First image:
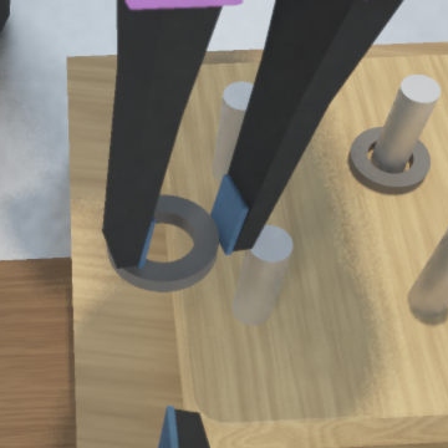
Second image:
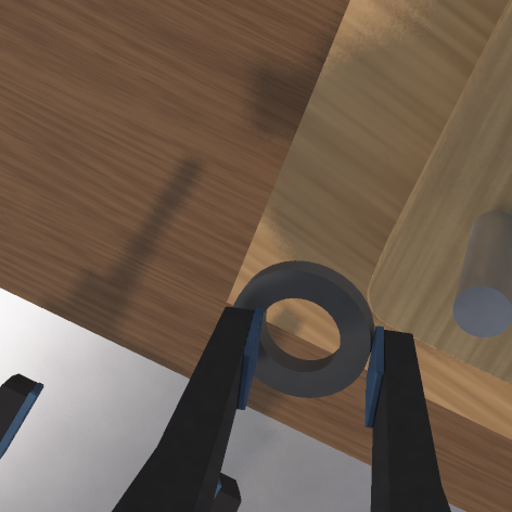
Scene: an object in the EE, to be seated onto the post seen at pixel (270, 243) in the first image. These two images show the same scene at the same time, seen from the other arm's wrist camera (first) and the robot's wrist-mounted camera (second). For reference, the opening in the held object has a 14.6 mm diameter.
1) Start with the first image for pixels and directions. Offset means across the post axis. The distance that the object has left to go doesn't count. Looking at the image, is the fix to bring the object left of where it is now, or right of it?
The fix is to bring it right.
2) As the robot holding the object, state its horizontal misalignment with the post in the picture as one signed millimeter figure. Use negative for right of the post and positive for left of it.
+25 mm
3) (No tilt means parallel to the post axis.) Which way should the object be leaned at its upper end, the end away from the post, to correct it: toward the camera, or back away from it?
Toward the camera
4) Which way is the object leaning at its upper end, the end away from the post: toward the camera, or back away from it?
Back away from it
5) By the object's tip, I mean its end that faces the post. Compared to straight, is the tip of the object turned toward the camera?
Yes
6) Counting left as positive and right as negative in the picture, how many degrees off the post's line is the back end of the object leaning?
2°
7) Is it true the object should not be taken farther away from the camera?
No
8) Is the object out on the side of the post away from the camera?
No
